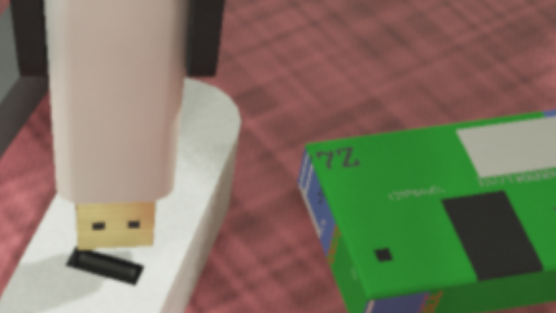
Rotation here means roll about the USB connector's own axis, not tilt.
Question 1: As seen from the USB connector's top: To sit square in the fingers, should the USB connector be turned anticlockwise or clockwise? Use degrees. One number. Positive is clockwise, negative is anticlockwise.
4

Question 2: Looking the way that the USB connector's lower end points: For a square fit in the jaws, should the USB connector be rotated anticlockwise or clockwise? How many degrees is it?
4° clockwise

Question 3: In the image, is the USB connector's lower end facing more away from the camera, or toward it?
away
